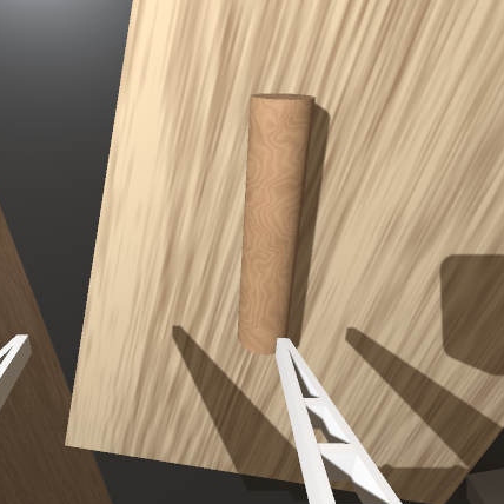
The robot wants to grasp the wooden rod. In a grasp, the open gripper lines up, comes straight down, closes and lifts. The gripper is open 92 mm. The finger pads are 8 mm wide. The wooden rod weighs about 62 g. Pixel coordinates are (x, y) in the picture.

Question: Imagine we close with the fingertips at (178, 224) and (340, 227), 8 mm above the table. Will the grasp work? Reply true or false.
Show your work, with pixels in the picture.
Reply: Way in: clear.
The fingers overlap it by 23 mm from their tips.
Width at the pads: 29 mm
Once gripped, the pads press on it head-on.
Weight: about 62 g
Center of mass: (270, 232), 0 mm horizontally from the middle of where it's gripped
The pads can hold that.
Answer: true
